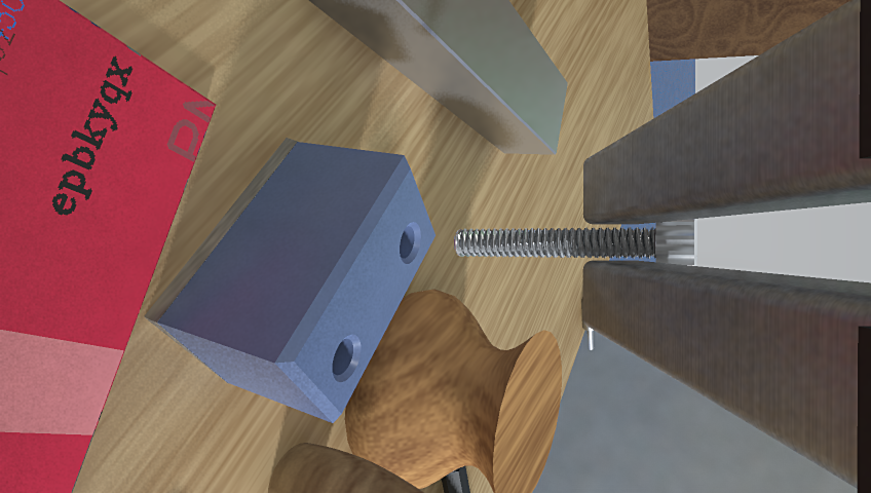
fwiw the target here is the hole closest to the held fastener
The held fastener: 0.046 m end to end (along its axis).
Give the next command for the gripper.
Swing the held fastener's rear end 10 degrees down in the image, pivoting on its tip. Shift the held fastener 2.2 mm down in the image and 2.5 mm away from the camera. Then slide it straight in.
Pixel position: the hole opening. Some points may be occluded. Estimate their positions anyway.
(410, 243)
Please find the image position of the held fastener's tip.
(459, 242)
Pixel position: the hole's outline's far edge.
(417, 244)
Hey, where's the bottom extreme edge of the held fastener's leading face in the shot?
(458, 256)
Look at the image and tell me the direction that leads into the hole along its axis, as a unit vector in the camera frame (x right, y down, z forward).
[-0.89, -0.18, 0.43]
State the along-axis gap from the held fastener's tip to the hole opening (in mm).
12.8 mm
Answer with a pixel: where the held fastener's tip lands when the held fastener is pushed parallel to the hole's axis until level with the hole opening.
(407, 232)
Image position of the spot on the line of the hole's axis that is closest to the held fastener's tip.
(461, 253)
